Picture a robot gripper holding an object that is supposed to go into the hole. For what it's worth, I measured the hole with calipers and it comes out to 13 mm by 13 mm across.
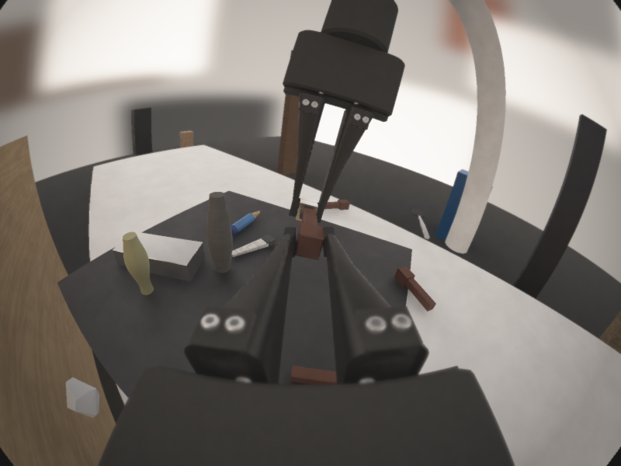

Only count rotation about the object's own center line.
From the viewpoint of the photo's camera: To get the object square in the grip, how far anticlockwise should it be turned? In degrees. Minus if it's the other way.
14
